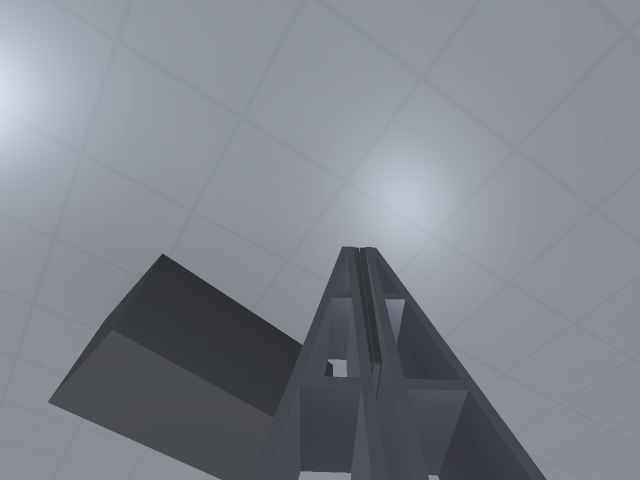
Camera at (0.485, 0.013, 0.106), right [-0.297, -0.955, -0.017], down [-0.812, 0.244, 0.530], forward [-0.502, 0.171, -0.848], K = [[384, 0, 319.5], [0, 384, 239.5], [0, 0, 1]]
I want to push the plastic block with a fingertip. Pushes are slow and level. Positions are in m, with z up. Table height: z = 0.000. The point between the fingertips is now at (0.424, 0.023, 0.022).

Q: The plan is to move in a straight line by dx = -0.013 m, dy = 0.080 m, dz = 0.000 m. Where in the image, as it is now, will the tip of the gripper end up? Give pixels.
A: (124, 355)

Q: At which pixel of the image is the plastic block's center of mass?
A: (211, 380)

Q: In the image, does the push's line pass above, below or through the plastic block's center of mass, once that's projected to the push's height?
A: Above it

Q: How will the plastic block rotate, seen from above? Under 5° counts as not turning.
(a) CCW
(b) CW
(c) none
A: a
